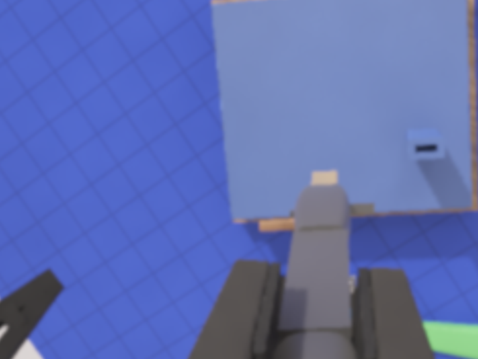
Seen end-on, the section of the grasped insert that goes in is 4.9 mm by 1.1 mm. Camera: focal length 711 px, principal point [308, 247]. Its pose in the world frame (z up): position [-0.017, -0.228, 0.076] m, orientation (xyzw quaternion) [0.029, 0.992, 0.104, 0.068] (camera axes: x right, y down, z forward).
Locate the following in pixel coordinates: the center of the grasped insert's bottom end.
[324, 174]
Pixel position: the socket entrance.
[426, 148]
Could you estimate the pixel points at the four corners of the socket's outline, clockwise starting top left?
[415, 145], [437, 144], [437, 151], [415, 152]
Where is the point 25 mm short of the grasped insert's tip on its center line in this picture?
[322, 217]
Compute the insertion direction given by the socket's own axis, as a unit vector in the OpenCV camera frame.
[0.13, -0.21, 0.97]
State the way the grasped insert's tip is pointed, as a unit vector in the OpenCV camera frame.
[0.04, -0.39, 0.92]
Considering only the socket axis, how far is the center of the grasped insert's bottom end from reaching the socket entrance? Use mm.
Unclear from nearly end-on: probably 27 to 47 mm. A look from the side would help.
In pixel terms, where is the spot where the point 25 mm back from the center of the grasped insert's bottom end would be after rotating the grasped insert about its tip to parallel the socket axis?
[309, 190]
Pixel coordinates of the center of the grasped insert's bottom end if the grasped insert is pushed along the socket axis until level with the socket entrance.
[341, 156]
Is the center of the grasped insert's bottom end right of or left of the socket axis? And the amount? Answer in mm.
21.4 mm left
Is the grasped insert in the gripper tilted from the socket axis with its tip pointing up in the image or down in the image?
Up
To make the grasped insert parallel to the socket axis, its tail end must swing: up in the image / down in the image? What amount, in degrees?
11° up
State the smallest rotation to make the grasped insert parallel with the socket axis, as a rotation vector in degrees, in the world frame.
[11, 4, 0]
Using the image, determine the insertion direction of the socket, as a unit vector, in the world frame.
[0.00, 0.00, -1.00]
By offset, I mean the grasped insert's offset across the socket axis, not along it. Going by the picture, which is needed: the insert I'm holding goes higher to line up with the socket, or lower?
higher
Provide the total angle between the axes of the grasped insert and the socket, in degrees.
12
